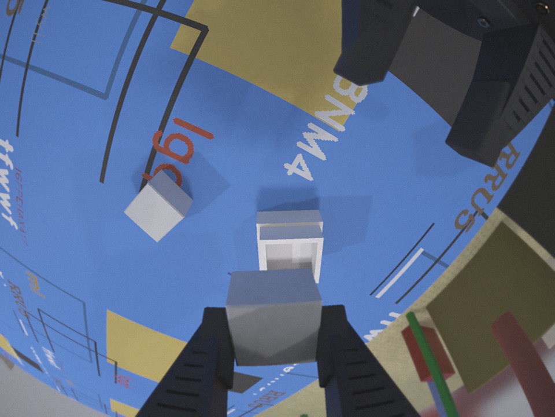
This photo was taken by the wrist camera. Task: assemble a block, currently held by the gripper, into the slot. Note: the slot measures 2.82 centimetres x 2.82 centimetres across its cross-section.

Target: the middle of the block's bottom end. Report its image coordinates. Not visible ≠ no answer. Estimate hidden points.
[272, 300]
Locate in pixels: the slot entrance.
[291, 263]
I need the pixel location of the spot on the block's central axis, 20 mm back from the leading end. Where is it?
[275, 337]
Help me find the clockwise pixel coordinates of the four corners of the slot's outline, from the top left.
[265, 244], [317, 242], [314, 280], [267, 282]
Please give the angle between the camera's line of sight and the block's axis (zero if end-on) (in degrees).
36.5 degrees
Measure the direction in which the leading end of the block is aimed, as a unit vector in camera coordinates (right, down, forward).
[-0.06, -0.28, 0.96]
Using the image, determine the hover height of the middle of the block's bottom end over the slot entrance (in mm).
46.4 mm
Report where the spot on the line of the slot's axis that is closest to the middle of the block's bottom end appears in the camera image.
[299, 331]
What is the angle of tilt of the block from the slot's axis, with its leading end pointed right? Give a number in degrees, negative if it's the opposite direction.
-2.2
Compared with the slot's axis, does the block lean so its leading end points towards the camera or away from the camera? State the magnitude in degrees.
Away, 12.3 degrees
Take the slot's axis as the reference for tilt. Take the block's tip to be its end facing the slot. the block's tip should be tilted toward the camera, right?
yes
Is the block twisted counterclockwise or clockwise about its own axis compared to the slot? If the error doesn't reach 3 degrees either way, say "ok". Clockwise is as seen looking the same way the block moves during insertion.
ok
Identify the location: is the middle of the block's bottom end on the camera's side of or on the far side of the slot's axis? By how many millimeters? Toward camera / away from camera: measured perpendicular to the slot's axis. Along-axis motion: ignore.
Camera's side, 22.6 mm
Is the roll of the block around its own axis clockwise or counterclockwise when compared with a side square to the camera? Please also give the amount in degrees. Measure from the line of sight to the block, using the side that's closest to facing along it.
Clockwise, 1.3 degrees
